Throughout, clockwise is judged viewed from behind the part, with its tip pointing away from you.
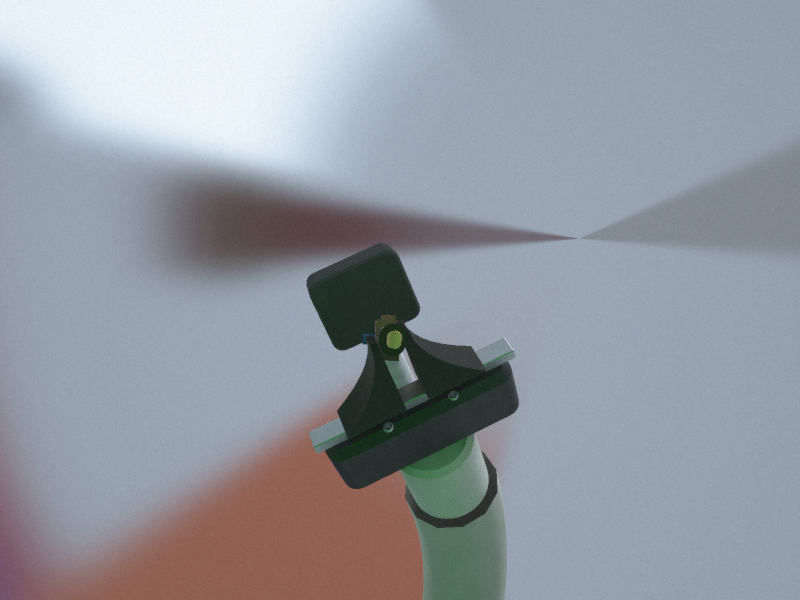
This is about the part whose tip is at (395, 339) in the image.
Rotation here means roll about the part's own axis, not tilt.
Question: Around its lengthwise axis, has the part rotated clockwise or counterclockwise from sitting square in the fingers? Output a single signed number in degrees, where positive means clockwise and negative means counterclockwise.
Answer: -29

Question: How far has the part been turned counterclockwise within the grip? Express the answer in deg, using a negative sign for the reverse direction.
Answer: 29

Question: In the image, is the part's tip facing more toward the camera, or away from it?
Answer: toward
